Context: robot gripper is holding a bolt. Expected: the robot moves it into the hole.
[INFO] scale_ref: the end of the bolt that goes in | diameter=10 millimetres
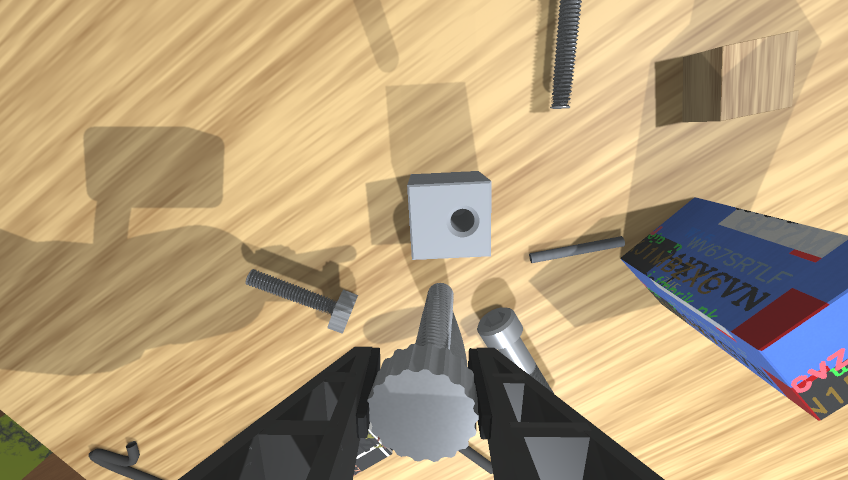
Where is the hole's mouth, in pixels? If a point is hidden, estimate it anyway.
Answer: [462, 221]
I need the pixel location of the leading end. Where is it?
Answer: [440, 294]
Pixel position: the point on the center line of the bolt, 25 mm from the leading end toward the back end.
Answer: [435, 328]
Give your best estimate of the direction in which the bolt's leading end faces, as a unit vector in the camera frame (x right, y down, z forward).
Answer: [0.11, -0.29, 0.95]
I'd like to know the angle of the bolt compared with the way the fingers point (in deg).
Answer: 6
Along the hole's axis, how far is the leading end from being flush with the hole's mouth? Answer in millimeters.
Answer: 39.8 mm
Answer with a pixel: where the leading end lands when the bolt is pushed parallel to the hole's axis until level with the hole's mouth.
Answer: [437, 258]
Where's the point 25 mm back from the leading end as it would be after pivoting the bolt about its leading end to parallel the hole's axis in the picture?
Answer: [443, 329]
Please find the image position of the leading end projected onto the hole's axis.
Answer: [473, 248]
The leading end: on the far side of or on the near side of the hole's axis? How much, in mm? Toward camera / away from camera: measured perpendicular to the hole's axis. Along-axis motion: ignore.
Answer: 15.0 mm to the far side
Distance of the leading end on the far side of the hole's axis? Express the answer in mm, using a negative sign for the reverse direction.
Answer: 15.0
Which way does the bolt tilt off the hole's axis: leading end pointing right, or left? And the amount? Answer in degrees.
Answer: 6 degrees right
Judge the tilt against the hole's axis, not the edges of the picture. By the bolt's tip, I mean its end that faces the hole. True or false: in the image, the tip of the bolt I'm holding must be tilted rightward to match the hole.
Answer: False
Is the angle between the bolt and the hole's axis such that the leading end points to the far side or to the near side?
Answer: far side
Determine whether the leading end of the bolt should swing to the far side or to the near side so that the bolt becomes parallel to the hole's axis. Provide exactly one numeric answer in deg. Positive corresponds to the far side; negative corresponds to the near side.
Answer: -2
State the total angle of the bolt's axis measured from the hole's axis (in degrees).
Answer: 6
